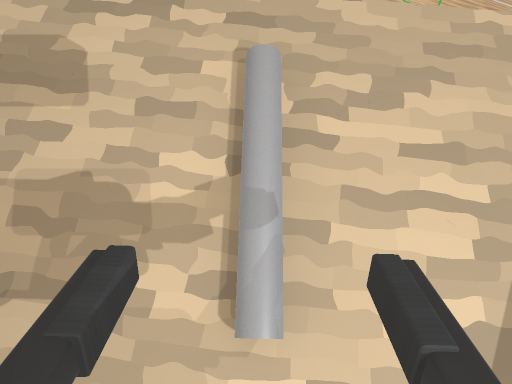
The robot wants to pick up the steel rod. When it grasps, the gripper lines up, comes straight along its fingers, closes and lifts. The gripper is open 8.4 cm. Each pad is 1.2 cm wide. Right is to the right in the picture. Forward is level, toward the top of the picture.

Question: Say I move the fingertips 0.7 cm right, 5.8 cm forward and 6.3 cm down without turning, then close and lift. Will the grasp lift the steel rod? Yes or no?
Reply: No
